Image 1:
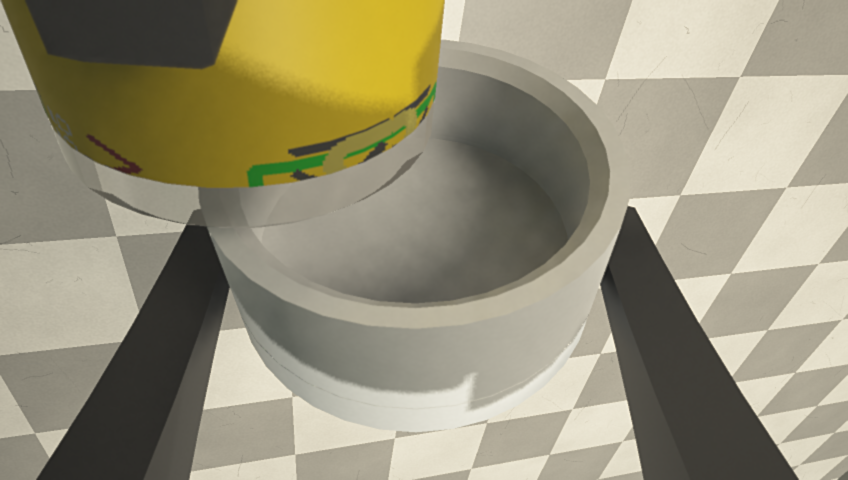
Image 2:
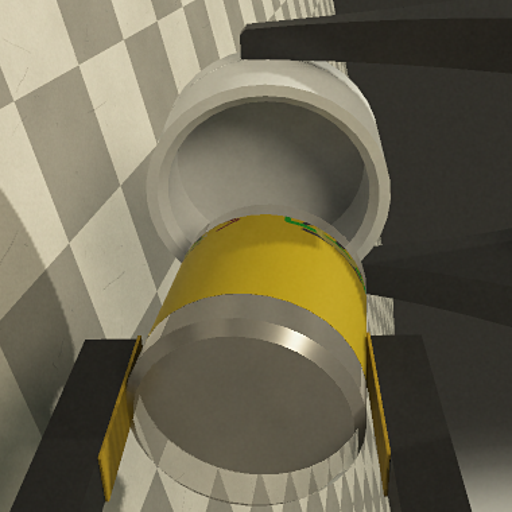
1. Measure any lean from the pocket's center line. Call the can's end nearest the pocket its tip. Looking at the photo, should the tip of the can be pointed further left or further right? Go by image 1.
It should be pointed further right.

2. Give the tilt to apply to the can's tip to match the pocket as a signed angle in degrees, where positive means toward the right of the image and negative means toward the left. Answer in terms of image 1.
+5°

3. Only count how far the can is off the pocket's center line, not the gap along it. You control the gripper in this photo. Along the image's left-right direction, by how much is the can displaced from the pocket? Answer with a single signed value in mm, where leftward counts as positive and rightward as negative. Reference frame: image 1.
+18.5 mm

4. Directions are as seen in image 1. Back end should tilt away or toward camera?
toward
